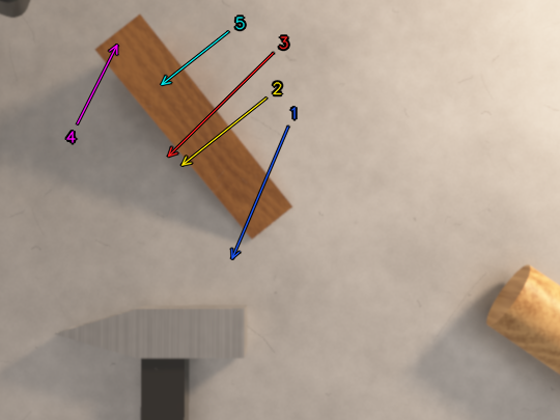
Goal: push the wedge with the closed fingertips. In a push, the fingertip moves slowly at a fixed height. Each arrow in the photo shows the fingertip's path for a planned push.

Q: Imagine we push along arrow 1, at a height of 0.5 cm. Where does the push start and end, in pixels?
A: From (288, 126) to (232, 258)

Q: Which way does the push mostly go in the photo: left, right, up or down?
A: down

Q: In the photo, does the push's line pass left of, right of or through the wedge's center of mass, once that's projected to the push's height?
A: Right of it

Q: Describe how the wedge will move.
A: It slides, and turns clockwise by about 30° (seen from above).
